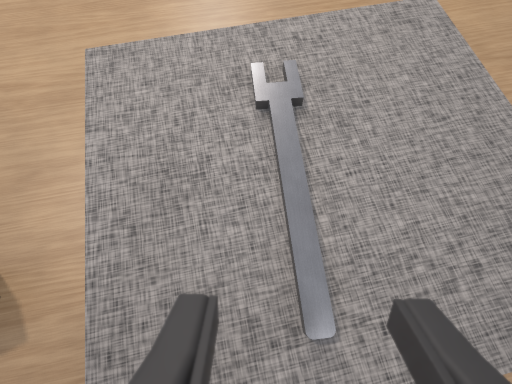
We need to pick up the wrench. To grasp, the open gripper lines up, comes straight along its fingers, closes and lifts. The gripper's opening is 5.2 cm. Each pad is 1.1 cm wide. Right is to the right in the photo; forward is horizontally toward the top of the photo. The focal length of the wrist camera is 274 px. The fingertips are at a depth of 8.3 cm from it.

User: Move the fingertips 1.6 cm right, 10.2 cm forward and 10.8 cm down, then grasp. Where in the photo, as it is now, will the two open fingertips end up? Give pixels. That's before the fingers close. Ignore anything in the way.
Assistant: (260, 168) and (324, 169)

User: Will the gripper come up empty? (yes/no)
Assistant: no
